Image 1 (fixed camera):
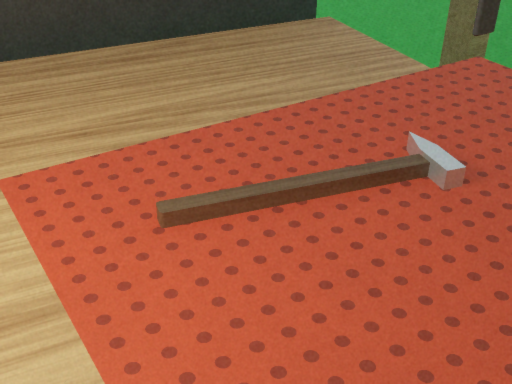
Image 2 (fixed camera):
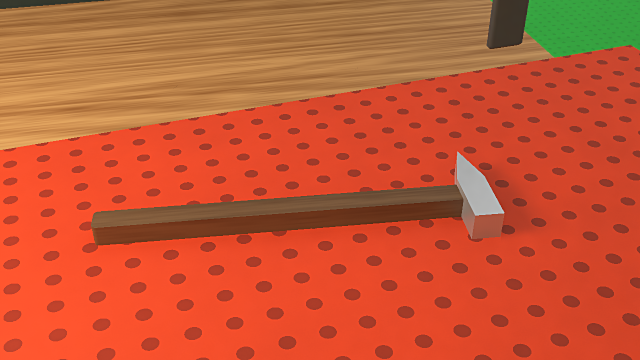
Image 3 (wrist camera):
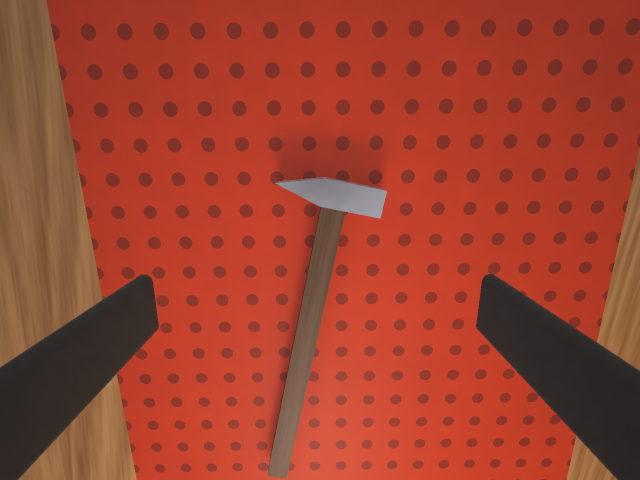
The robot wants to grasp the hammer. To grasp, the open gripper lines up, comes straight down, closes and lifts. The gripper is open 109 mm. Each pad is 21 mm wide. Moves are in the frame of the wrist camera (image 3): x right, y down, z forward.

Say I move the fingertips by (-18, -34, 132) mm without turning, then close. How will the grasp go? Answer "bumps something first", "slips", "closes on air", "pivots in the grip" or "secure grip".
bumps something first
